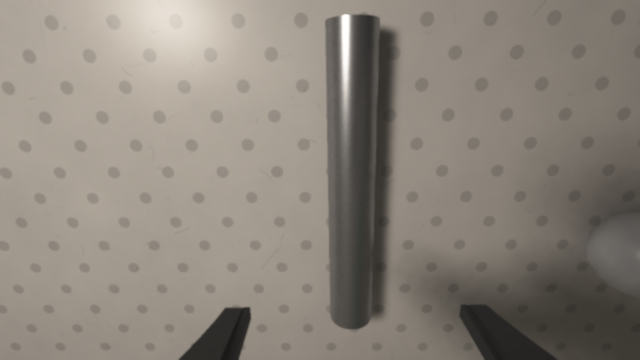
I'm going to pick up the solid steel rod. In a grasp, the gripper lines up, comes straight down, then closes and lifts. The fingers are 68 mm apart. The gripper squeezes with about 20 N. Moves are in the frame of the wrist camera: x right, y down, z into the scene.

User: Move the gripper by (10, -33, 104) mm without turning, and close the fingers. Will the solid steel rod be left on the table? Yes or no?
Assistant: Yes

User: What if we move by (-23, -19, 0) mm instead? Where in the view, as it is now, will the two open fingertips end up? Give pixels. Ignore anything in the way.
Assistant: (181, 254) and (389, 251)

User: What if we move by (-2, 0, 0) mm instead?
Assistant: (244, 312) and (452, 309)

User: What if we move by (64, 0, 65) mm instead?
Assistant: (397, 261) and (525, 259)

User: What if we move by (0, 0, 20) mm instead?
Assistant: (262, 290) and (436, 288)

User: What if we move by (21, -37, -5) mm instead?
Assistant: (315, 200) and (533, 196)

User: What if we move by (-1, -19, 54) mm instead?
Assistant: (273, 227) and (410, 225)
